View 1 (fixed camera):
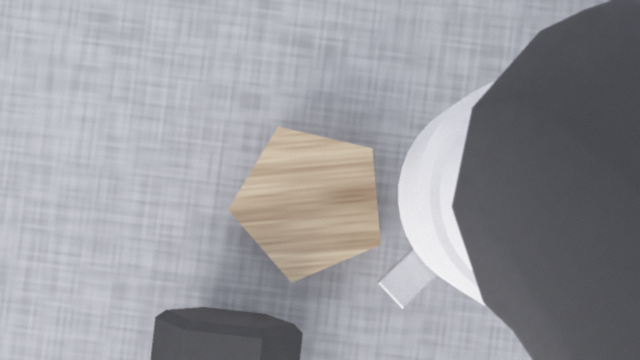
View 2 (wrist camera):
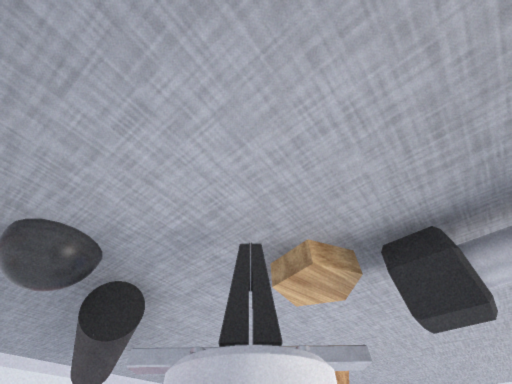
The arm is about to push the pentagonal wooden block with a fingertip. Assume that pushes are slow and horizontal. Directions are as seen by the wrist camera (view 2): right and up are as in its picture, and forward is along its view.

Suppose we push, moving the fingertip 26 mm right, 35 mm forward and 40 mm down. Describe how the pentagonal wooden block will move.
It slides, and turns counterclockwise by about 40° (seen from above).

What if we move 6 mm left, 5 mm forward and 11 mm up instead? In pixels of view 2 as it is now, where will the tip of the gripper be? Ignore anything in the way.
(240, 226)

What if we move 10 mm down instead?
(250, 265)

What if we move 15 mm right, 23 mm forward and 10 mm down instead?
(274, 255)
